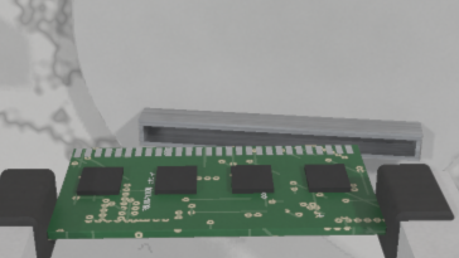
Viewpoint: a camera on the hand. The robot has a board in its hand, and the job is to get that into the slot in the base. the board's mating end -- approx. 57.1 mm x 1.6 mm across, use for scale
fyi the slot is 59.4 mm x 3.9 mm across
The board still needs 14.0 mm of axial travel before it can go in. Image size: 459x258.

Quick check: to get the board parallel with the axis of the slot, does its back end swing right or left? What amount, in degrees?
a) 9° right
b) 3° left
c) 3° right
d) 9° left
d
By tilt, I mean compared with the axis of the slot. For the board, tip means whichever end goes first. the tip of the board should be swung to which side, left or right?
right
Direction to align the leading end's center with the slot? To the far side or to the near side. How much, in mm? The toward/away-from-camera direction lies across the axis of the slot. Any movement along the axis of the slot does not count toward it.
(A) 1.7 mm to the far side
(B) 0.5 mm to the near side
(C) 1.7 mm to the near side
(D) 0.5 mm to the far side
A
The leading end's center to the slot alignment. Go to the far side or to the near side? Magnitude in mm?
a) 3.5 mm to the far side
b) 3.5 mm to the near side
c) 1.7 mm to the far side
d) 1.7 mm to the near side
c
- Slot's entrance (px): (276, 141)
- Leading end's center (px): (216, 149)
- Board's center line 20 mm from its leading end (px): (216, 200)
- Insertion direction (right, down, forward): [0.13, -0.43, 0.89]
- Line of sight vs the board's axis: 27°
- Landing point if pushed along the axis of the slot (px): (225, 120)
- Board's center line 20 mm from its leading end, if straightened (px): (200, 199)
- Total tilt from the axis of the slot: 9°
